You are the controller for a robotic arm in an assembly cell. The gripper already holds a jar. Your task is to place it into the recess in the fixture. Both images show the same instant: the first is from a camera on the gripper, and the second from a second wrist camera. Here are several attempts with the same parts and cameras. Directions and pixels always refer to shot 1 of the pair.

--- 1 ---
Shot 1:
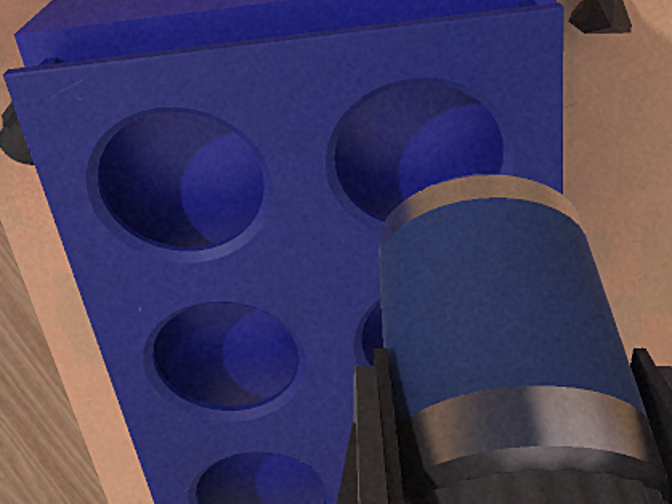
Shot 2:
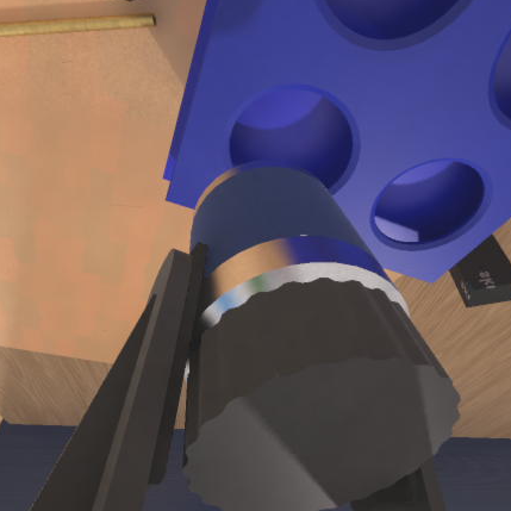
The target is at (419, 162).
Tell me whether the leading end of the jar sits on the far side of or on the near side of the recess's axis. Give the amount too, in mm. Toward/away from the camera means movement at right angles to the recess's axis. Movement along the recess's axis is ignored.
4 mm to the near side
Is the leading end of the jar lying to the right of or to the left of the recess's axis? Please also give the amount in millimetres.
7 mm right
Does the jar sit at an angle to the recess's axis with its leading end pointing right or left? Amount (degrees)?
4.8° right
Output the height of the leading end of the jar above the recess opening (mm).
30

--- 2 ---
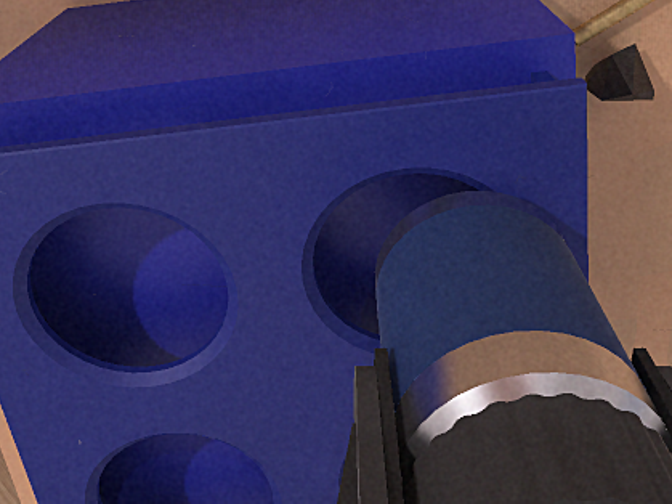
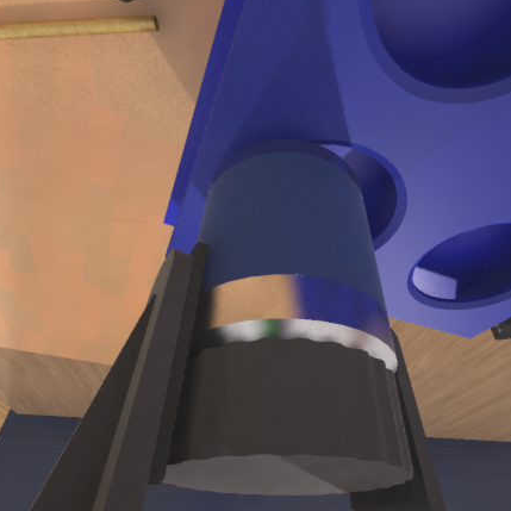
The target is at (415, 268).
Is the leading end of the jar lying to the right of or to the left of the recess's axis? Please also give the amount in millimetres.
9 mm right
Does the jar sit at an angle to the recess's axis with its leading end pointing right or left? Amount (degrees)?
0.0°
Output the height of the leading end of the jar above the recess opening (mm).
0

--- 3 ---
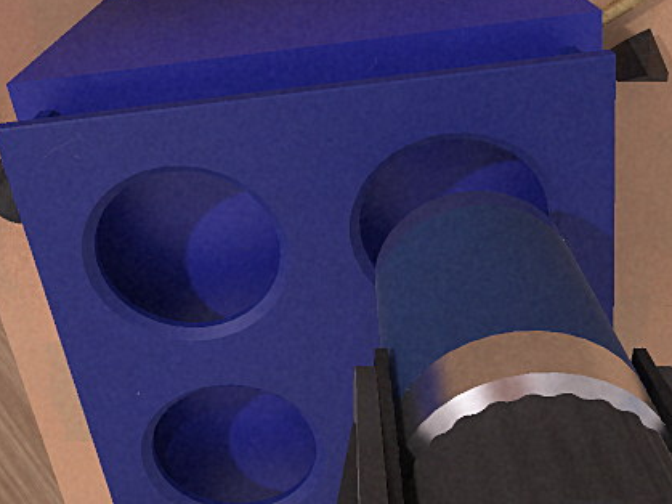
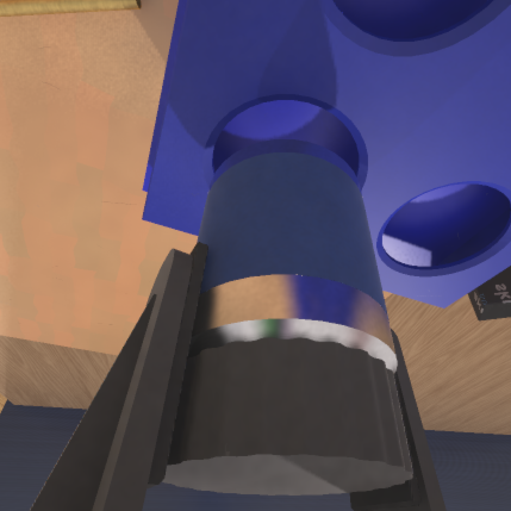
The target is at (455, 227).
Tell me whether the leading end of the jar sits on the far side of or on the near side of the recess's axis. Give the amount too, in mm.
1 mm to the far side
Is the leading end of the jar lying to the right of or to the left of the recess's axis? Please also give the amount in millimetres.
0 mm
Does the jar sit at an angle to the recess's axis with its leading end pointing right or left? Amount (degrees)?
0.0°
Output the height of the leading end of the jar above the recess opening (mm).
11

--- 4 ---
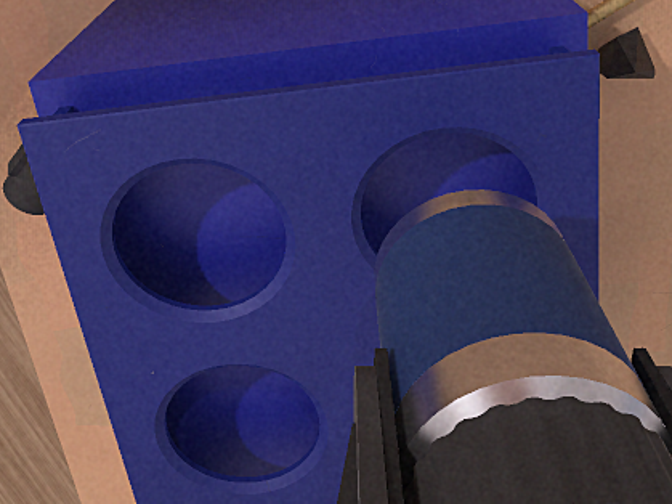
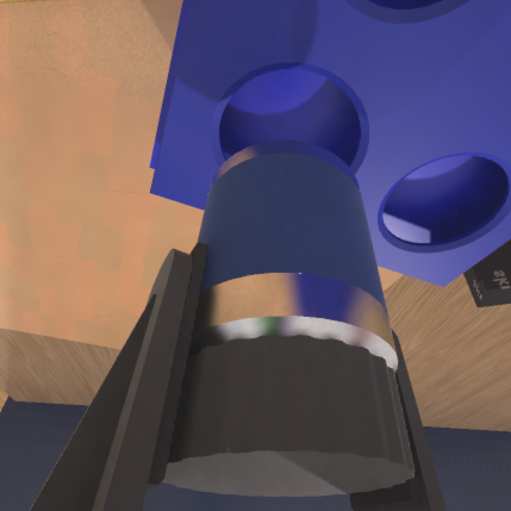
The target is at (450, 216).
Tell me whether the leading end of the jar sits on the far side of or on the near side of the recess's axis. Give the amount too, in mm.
3 mm to the near side
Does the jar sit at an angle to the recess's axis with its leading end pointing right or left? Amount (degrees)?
0.0°
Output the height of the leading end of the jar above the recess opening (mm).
19

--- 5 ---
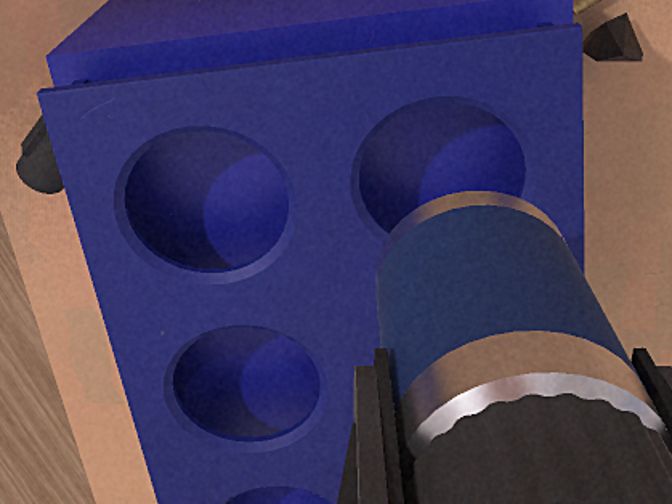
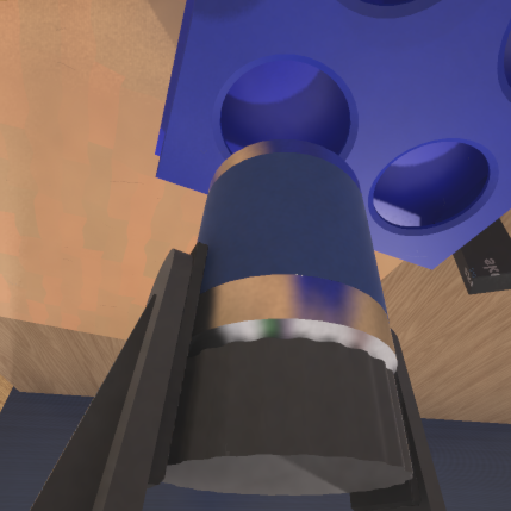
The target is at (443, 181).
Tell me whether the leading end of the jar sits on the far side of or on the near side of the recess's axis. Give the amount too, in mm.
0 mm
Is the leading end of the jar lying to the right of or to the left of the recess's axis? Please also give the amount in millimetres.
0 mm
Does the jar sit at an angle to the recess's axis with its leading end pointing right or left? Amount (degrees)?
0.0°
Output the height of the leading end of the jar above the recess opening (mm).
29

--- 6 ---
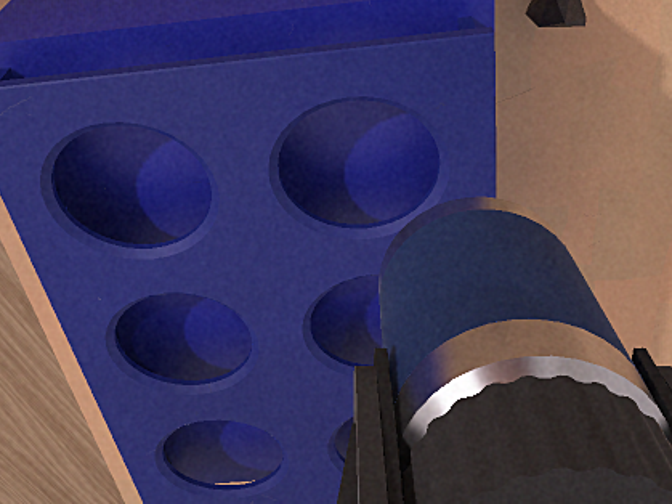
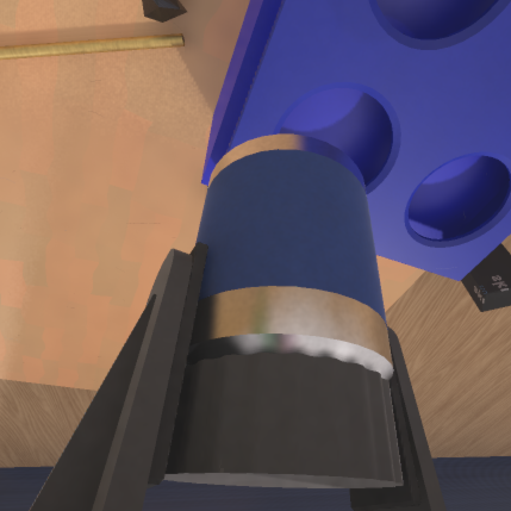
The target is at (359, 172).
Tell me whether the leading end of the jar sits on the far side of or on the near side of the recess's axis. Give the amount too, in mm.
1 mm to the near side
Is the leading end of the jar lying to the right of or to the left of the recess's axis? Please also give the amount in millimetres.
19 mm right
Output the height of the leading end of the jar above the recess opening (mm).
34
